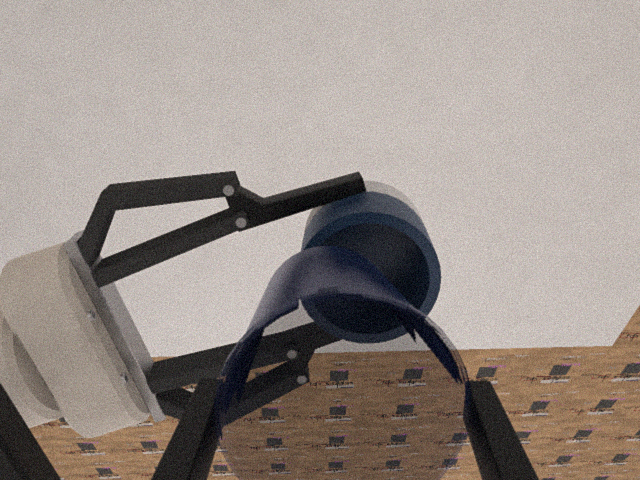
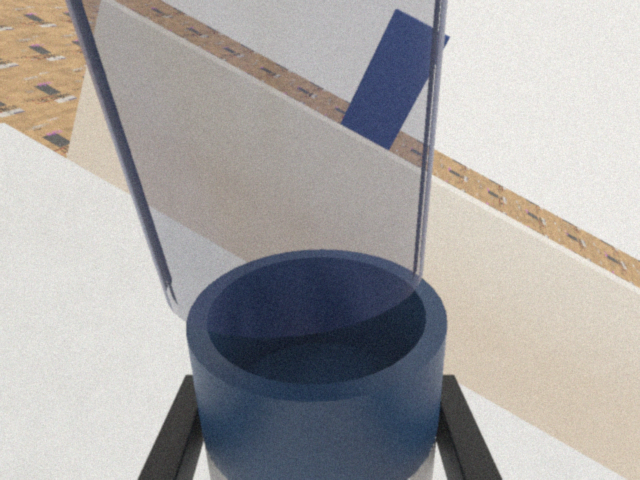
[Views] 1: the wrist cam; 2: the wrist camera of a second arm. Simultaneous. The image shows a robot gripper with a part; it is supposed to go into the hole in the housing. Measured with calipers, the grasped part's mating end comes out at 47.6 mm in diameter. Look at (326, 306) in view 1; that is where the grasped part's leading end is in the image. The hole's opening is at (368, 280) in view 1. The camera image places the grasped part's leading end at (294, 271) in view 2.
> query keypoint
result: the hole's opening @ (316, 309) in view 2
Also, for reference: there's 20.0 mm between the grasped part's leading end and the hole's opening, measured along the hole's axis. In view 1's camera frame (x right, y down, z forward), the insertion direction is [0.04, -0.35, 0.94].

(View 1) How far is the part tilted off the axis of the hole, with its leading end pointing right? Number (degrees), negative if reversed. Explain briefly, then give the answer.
Leading end at (326, 306)
50 mm back along its center line: (337, 371)
If it were straight, that would be at (322, 385)
The difference has a component of 15.5 px right
At about 3.43 px/mm, that's 15.5 / 3.43 = 4.5 mm
Its rear end leans asin(4.5 / 50) = 5° that way, so its leading end points left
=> -5
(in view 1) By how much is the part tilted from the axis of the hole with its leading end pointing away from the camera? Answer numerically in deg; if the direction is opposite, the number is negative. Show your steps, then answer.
If it were straight, the part would be seen about 27° from end-on
It's seen about 22° from end-on
Its rear end leans 27 - 22 = 5° toward the camera, so its leading end points away from the camera
=> 5
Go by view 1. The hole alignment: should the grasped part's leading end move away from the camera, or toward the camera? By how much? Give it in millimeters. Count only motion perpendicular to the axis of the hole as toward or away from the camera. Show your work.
View 1: leading end at (326, 306), hole at (368, 280)
View 2: leading end at (294, 271), hole at (316, 309)
Let g be the gap along the axis, d the offset away from view 1's camera, and s the offset to the right in view 1
s ≈ -16.5 mm
In view 1 it looks 8.0 mm out along the axis: 0.42 g + 0.9 d + 0.08 s = 8.0
In view 2 it looks 7.4 mm out along the axis: 0.82 g - 0.16 d + 0.54 s = 7.4
Solving: g = 20.1 mm, d = 1.0 mm
=> Toward, 1.0 mm
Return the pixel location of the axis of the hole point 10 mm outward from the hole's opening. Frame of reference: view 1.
(369, 291)
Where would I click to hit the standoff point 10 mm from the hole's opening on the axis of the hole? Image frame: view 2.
(315, 272)
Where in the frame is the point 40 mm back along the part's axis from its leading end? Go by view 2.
(269, 46)
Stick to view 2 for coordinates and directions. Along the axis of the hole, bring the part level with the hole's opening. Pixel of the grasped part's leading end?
(299, 355)
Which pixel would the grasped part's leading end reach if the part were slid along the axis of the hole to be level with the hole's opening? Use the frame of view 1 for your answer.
(328, 283)
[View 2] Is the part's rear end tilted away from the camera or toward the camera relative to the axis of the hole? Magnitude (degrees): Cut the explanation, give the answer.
Away, 7°
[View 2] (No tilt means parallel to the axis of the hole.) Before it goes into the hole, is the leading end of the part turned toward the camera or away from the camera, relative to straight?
toward
